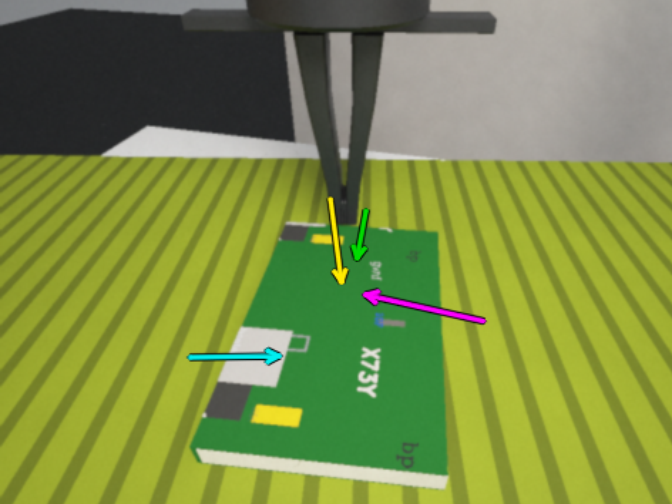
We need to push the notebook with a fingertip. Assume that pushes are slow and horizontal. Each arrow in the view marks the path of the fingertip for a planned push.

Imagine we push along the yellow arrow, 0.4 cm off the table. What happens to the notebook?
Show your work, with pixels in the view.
The push goes from (330, 199) to (341, 281).
In the view, it goes mostly down.
The center of mass is at (344, 321).
The push's line passes through the center of mass.
Pushing down, through the center of mass, slides it with almost no turn.
Answer: It slides along with almost no turn.
